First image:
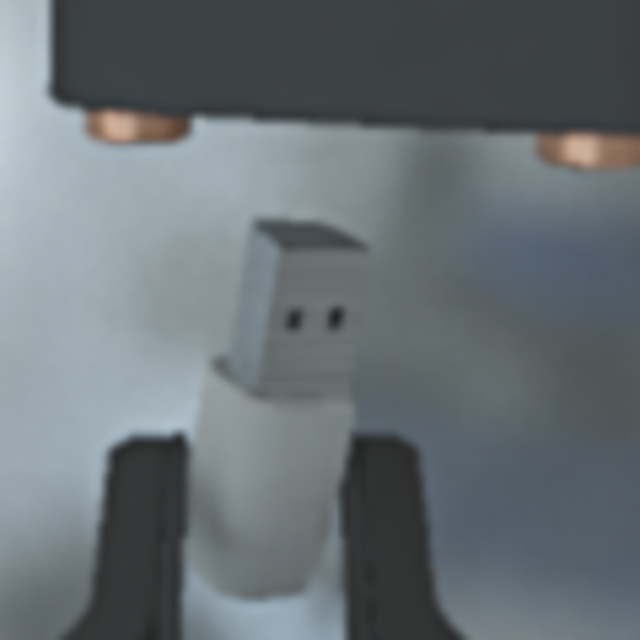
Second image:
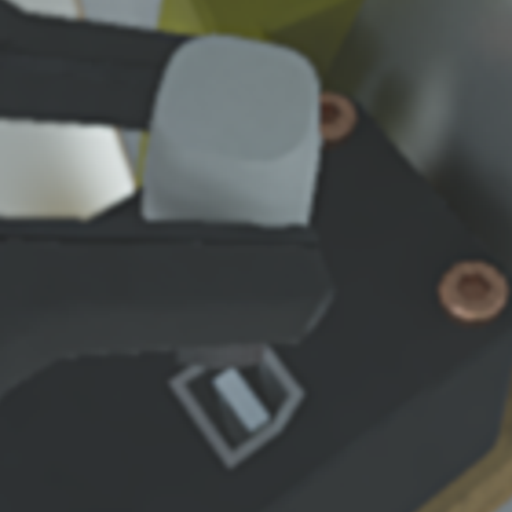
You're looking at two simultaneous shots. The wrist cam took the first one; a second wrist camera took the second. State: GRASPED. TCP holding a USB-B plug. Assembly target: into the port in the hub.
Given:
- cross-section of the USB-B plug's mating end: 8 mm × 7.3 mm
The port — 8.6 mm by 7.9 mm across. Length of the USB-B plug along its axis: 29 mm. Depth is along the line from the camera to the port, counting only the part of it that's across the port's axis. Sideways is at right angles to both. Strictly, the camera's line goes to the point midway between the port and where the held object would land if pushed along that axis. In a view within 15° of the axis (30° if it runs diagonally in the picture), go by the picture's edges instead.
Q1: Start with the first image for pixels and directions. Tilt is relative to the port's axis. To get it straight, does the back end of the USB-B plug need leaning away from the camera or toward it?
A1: Toward the camera

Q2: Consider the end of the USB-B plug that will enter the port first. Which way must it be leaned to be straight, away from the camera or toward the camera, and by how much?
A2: Away from the camera, 4.6°

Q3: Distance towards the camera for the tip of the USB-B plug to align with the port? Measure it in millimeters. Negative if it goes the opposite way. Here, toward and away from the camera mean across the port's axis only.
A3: 0

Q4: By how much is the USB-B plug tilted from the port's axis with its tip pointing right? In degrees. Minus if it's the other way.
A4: 7.4

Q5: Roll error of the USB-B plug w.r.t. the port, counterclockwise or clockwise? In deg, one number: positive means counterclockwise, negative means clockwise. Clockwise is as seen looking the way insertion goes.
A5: -41.5

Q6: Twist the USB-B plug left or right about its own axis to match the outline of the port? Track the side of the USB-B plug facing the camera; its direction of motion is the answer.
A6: left

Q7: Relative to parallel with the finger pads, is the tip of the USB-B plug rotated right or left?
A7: right
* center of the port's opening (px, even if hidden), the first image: [308, 83]
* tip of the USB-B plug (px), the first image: [304, 232]
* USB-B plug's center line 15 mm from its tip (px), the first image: [274, 413]
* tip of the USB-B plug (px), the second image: [226, 326]
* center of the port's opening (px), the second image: [240, 394]
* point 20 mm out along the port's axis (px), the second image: [213, 264]
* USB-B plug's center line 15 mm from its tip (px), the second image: [228, 226]
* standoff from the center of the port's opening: 11 mm
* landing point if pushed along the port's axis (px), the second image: [241, 393]
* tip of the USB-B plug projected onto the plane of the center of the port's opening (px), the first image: [308, 83]
